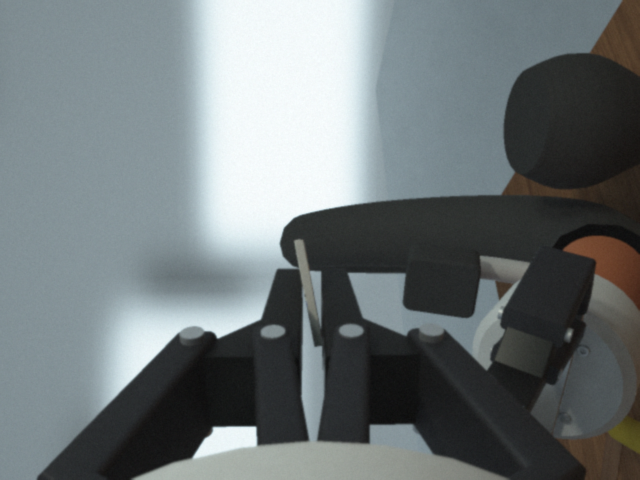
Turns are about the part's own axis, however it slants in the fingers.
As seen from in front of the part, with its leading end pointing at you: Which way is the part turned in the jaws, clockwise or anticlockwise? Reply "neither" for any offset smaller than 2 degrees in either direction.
clockwise
